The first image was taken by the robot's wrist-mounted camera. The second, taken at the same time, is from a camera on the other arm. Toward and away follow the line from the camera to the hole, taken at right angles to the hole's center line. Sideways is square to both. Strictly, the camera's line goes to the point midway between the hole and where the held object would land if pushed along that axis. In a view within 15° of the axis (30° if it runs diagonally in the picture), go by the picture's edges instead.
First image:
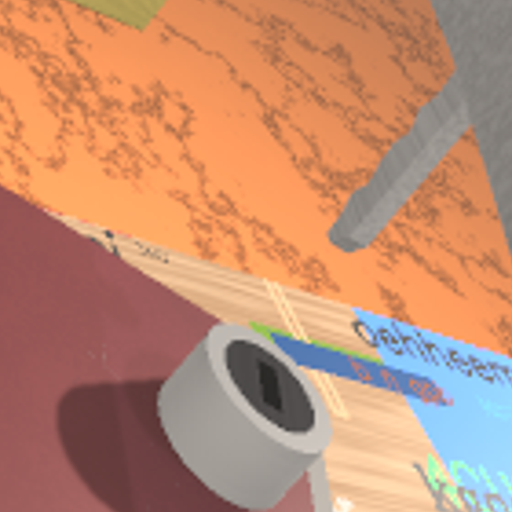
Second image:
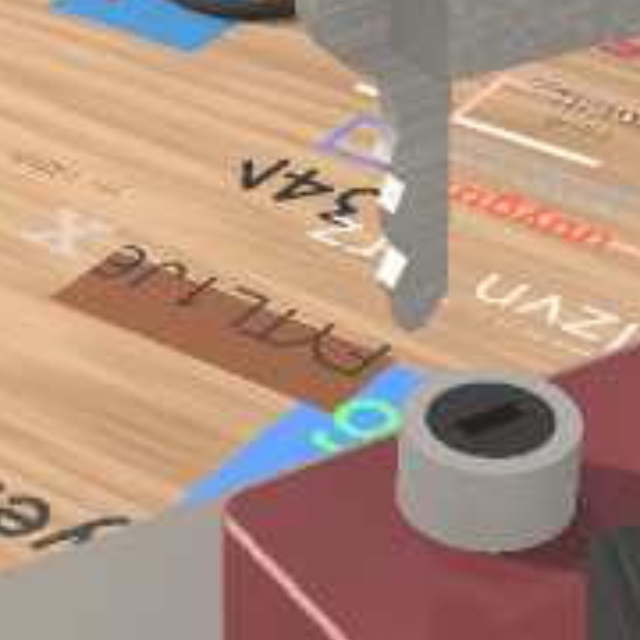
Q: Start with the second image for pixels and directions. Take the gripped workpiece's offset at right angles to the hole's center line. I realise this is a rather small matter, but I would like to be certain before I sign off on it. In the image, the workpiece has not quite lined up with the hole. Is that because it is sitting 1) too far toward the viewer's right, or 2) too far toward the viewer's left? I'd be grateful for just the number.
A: 2
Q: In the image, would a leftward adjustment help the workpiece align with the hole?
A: No
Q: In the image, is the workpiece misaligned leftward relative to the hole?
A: Yes
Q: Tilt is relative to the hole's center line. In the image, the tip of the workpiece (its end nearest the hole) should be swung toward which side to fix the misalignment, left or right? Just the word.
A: left
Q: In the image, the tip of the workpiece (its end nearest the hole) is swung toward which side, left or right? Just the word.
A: right
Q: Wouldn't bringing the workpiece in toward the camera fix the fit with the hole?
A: No
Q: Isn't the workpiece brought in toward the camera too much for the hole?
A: Yes
